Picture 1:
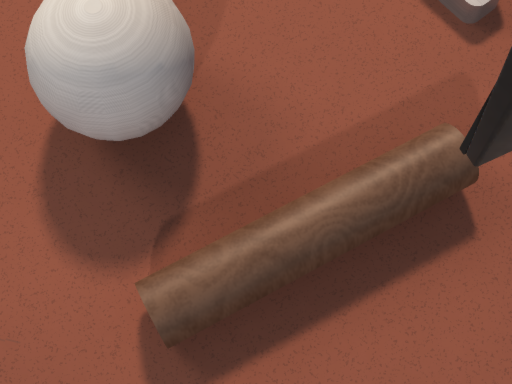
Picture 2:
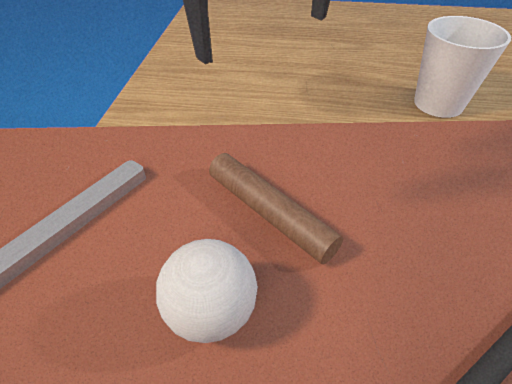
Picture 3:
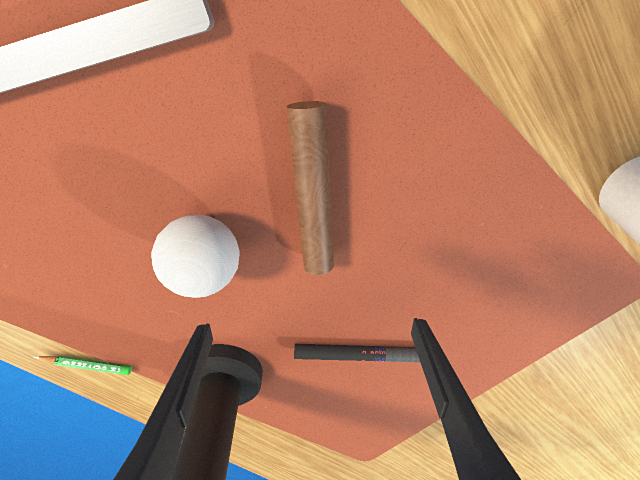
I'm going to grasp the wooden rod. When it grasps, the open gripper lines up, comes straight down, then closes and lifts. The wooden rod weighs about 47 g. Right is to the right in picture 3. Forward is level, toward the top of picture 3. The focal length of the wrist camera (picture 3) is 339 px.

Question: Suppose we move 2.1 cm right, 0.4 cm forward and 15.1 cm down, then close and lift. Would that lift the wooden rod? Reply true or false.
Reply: true

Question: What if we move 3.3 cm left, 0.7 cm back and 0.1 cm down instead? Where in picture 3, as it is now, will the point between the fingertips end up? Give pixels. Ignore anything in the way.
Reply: [235, 340]

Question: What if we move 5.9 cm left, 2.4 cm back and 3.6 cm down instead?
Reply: [203, 313]

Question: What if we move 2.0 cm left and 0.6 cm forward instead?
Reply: [264, 319]

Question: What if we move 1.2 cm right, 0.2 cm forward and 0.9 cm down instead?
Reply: [338, 309]

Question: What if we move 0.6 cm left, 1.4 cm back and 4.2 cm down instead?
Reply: [300, 289]

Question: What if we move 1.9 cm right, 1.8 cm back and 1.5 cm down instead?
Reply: [351, 331]

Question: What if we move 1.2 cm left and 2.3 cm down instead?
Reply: [287, 292]

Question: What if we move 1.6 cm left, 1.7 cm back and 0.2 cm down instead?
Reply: [277, 353]
